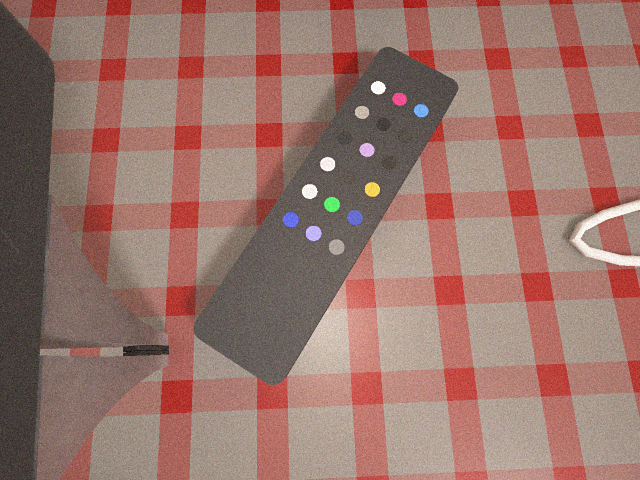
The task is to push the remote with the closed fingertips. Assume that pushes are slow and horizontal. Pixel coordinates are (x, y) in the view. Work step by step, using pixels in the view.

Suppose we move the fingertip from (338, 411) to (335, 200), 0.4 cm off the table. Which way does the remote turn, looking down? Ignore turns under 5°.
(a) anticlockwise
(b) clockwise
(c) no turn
Center of mass: (335, 204)
The line of the push goes through the center of mass.
The fingertip meets that side 58° from head-on, so it slides along it, and the force ends up left of the center of mass.
That turns it clockwise.
Answer: b
